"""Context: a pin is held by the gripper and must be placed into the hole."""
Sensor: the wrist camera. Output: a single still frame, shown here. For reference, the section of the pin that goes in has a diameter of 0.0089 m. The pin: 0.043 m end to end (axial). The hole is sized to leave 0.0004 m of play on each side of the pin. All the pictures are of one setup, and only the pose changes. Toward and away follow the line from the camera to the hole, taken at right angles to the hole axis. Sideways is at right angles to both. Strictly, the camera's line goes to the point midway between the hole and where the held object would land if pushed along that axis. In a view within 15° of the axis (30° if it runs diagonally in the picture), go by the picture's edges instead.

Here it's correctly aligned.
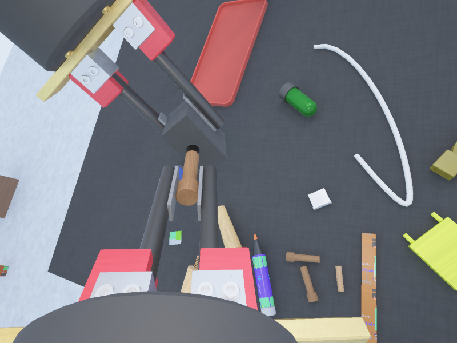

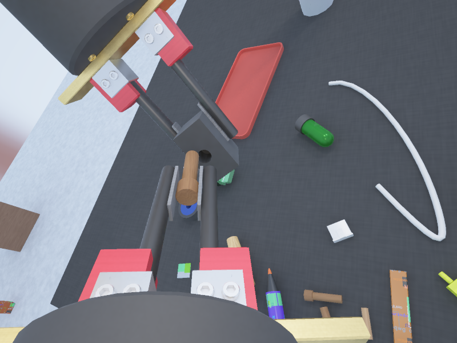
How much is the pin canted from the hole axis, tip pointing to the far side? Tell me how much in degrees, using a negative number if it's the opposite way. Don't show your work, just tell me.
-8

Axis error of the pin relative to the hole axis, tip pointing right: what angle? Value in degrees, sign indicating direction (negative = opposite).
-7
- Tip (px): (192, 156)
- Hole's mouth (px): (204, 156)
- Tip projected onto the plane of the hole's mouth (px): (192, 155)

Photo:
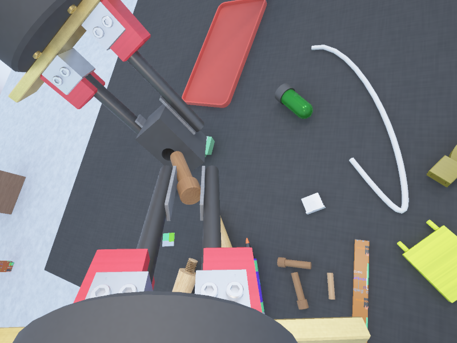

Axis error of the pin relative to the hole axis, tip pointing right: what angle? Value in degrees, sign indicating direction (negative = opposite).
-17
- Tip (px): (176, 157)
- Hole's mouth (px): (168, 154)
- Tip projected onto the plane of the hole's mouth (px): (177, 154)

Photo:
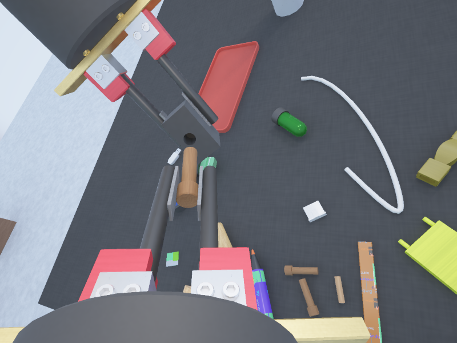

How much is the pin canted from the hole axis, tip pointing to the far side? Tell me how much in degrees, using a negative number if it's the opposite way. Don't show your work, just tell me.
-17

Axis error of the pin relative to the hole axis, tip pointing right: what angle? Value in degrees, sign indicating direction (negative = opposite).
-6

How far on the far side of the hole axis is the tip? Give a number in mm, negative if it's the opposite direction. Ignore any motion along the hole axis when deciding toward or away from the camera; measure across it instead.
-1
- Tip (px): (190, 152)
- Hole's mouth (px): (189, 139)
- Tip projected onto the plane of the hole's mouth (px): (193, 138)

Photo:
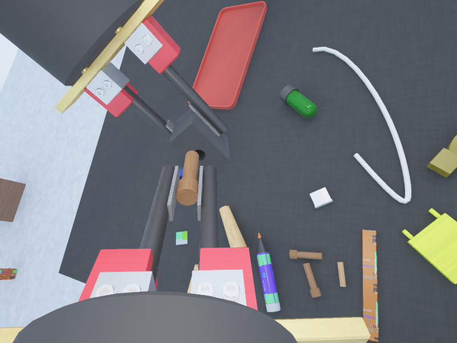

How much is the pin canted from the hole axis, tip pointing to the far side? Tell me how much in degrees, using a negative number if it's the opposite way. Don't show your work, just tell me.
0

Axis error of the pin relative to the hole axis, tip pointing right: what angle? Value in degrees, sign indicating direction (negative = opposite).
0

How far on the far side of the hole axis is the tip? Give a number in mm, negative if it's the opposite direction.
-9
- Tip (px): (192, 156)
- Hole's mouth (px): (198, 155)
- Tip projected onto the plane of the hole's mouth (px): (193, 144)

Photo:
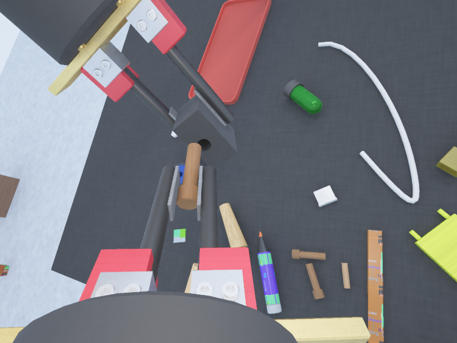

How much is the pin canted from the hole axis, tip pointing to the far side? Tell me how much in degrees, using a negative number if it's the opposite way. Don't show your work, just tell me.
-18

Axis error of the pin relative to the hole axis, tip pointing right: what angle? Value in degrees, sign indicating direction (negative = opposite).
+1

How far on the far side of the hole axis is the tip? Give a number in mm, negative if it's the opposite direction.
-3
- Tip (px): (194, 147)
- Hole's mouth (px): (203, 145)
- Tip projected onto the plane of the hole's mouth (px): (195, 140)

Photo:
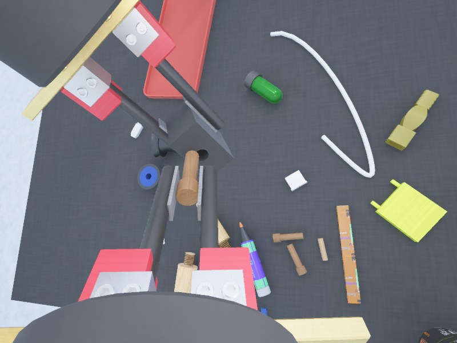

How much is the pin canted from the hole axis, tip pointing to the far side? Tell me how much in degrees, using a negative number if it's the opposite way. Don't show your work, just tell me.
+6

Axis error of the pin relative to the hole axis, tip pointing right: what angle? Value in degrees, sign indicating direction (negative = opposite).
+12

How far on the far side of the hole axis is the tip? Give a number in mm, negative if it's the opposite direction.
-4
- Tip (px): (192, 156)
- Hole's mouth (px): (201, 155)
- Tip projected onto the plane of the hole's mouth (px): (191, 153)

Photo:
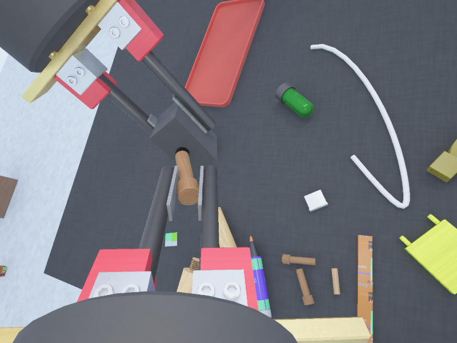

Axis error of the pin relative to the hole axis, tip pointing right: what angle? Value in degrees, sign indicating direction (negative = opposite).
-11

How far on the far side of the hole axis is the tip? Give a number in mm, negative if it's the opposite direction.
0
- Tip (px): (182, 156)
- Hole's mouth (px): (182, 153)
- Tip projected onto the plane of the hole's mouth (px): (182, 153)
